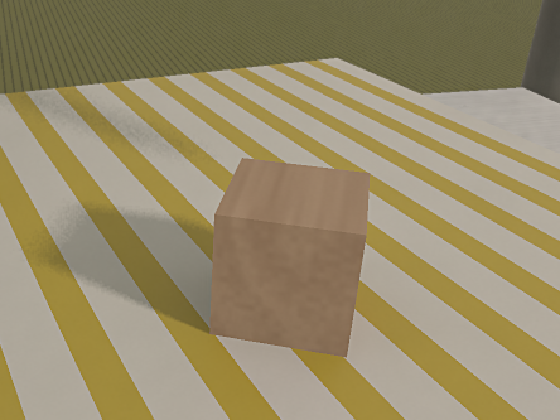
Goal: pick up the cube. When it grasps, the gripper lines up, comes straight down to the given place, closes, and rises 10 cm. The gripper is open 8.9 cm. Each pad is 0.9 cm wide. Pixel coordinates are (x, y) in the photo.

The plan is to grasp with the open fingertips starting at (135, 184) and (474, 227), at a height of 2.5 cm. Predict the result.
It's held firmly, and lifts cleanly.
